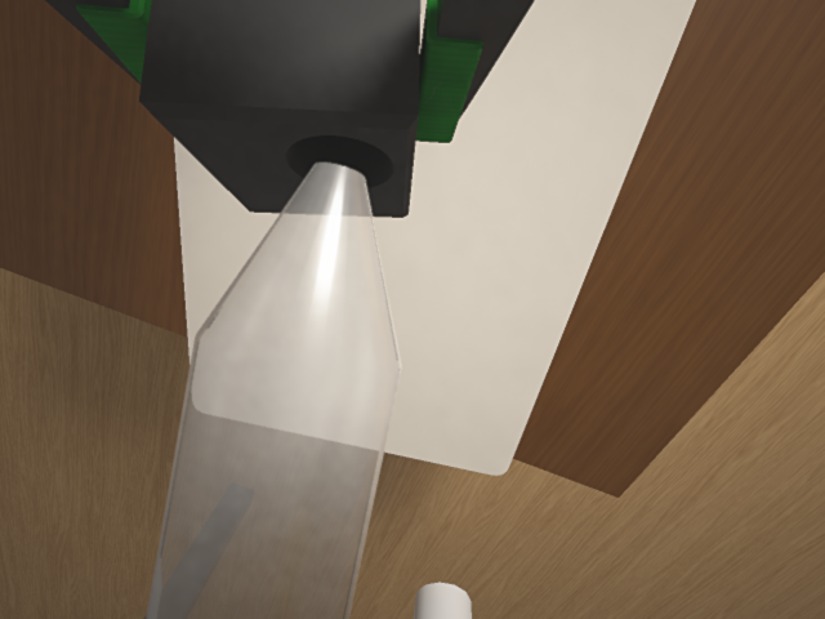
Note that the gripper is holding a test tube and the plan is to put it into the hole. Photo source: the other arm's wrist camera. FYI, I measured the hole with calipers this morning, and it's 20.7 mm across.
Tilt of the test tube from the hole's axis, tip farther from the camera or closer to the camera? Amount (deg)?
13° closer
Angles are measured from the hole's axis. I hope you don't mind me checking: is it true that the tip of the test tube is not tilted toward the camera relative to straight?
No
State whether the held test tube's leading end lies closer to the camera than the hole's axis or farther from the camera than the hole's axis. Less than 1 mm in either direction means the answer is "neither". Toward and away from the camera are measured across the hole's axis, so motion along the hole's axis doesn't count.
closer
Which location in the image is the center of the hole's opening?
[341, 166]
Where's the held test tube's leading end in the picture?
[340, 172]
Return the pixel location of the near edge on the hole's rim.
[342, 136]
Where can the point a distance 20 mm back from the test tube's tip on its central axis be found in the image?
[302, 368]
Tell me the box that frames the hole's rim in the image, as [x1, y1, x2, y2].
[286, 135, 393, 189]
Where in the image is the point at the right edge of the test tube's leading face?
[364, 178]
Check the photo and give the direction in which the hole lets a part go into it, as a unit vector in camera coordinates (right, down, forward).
[0.02, -0.99, 0.13]
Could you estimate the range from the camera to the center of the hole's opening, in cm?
8.0 cm
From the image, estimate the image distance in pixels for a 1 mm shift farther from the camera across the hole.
2.5
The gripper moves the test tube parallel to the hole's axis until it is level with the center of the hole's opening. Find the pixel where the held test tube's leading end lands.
[348, 3]
